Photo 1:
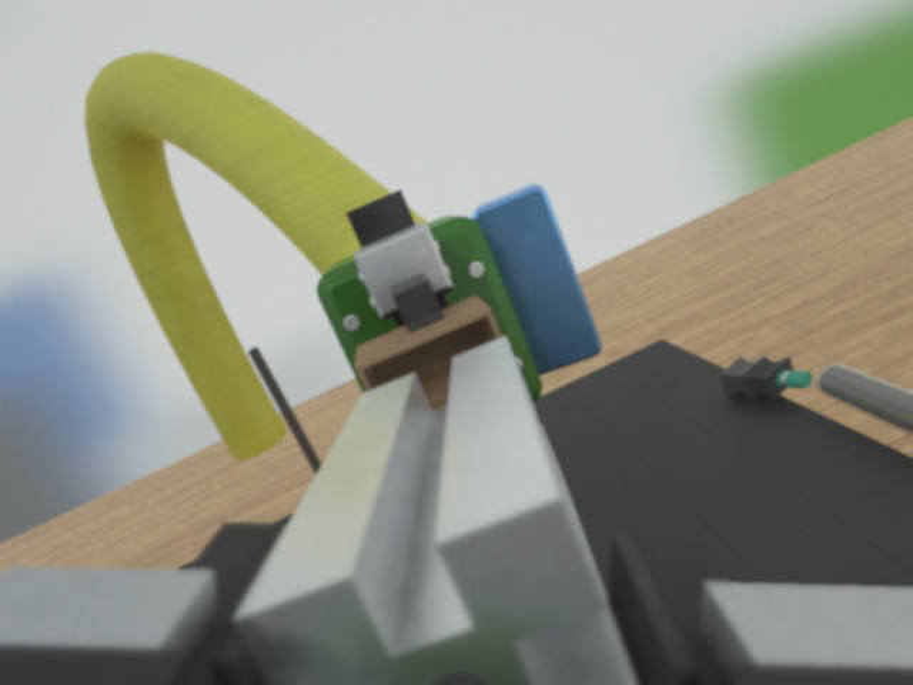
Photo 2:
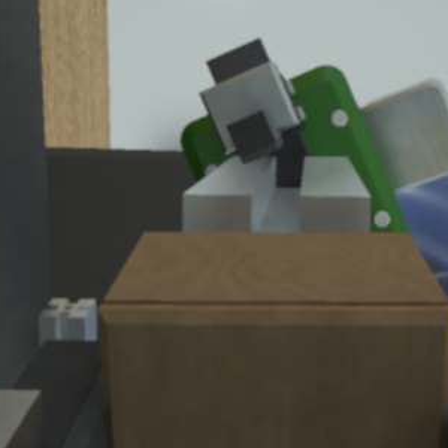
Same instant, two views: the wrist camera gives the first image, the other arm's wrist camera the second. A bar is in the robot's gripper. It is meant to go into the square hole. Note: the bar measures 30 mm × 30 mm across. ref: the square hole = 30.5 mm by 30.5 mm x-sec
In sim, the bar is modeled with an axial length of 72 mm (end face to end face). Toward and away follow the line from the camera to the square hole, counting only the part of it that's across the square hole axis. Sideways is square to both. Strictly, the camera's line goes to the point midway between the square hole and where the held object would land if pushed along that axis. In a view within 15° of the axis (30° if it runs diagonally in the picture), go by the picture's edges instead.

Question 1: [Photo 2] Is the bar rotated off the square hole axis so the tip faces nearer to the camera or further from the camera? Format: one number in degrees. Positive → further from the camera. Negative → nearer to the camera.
-7

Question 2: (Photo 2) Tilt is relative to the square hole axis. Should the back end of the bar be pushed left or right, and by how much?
Left, 3°

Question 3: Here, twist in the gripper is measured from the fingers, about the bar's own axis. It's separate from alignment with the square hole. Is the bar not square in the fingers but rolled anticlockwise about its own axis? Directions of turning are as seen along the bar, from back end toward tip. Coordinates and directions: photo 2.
yes

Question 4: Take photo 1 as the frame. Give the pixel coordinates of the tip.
(463, 433)

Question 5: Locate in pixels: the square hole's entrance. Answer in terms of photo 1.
(450, 402)

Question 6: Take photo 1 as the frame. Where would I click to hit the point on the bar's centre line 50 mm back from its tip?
(461, 571)

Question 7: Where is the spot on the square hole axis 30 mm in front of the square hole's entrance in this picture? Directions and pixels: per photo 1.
(468, 449)

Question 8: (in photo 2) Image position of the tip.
(275, 287)

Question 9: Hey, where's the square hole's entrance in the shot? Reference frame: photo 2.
(276, 351)

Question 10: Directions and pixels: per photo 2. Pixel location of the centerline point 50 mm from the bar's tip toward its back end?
(286, 228)

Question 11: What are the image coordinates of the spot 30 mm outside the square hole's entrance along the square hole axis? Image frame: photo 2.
(276, 267)

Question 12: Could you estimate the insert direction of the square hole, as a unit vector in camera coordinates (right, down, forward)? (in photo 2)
[-0.01, 0.22, -0.98]

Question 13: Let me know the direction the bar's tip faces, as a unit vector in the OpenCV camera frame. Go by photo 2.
[-0.06, 0.10, -0.99]

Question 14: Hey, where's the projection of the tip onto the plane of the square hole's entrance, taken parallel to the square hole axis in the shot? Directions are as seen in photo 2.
(274, 351)

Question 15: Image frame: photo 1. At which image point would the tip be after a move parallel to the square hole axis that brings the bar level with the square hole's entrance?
(451, 402)

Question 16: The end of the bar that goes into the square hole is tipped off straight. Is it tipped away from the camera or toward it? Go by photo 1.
away
